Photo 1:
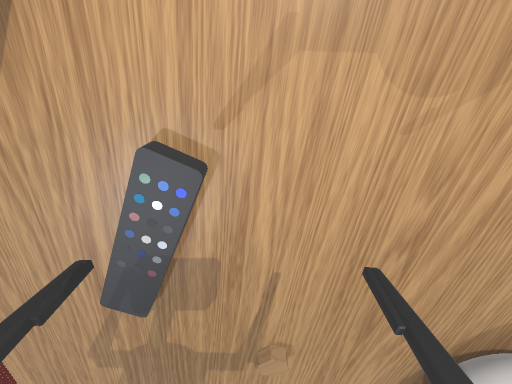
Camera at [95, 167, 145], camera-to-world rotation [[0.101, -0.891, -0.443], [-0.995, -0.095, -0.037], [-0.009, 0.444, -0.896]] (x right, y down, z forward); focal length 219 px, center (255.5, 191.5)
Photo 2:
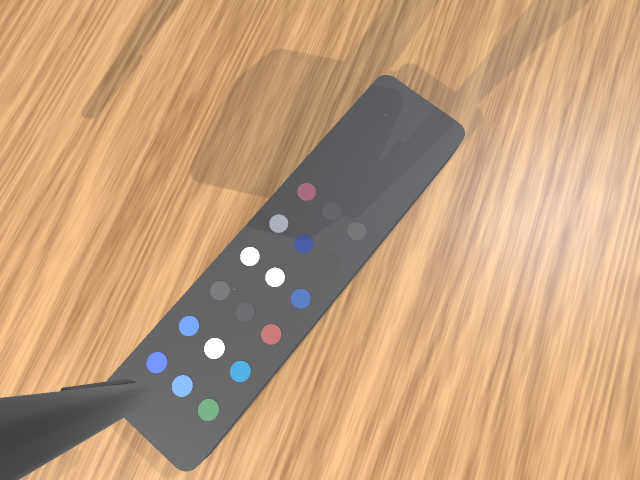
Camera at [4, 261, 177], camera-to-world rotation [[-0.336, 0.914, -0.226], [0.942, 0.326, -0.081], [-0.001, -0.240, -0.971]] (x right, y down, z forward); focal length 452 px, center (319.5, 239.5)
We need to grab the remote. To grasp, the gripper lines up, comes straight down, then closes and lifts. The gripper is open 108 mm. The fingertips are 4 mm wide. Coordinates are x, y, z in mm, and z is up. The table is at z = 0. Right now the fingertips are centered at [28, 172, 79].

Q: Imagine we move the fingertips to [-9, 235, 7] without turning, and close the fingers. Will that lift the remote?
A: Yes

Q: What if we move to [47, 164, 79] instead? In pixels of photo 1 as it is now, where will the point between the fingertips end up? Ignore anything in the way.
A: [250, 231]

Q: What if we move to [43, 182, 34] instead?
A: [220, 184]

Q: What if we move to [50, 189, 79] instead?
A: [182, 217]

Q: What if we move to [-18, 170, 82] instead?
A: [227, 341]

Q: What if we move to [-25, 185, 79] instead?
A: [197, 342]

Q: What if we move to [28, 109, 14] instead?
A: [331, 201]

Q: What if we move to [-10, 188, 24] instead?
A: [211, 246]

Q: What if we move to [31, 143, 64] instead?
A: [293, 241]
